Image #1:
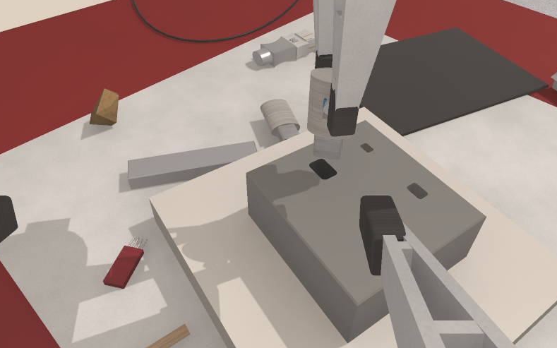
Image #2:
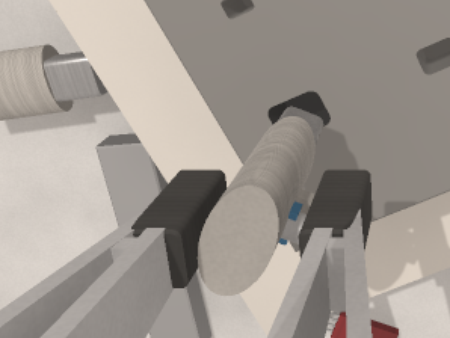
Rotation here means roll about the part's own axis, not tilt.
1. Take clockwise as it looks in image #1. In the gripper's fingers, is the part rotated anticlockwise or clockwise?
Clockwise
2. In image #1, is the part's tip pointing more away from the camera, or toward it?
Away
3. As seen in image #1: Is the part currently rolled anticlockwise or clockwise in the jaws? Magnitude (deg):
Clockwise, 23°
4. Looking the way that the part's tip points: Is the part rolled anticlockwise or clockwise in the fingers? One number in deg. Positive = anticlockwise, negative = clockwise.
-23
